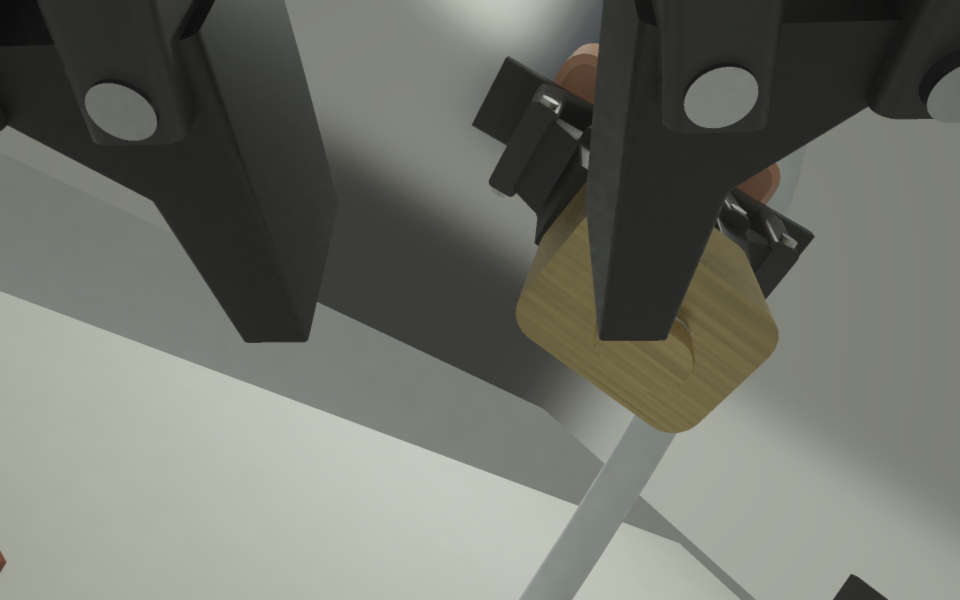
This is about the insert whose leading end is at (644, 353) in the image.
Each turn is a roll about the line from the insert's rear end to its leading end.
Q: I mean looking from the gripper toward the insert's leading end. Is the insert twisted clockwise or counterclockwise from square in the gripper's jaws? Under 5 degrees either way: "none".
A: Counterclockwise
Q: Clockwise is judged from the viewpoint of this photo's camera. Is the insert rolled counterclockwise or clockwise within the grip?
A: Clockwise
